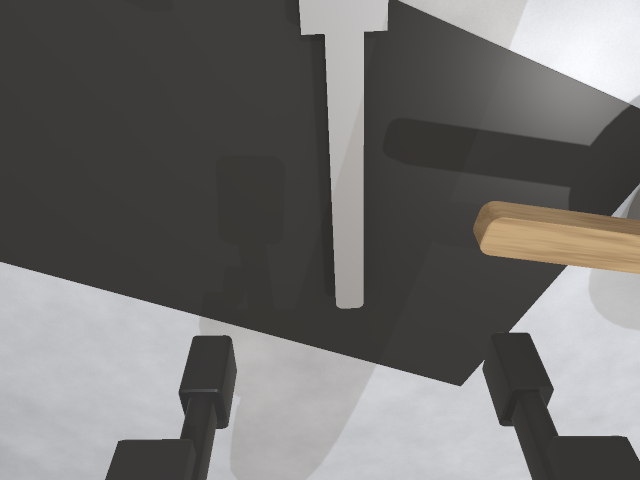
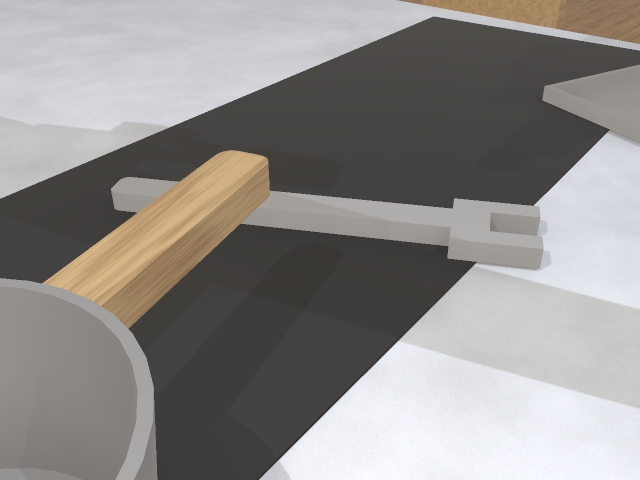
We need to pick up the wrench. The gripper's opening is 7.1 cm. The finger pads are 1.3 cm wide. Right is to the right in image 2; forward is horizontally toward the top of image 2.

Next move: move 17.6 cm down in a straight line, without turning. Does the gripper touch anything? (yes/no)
yes
